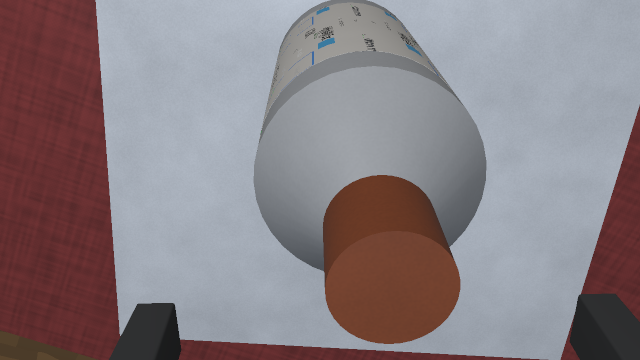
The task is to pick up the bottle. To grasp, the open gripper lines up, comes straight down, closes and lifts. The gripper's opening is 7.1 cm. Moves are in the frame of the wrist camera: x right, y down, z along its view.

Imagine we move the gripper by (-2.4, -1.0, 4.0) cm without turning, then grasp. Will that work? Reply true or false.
false
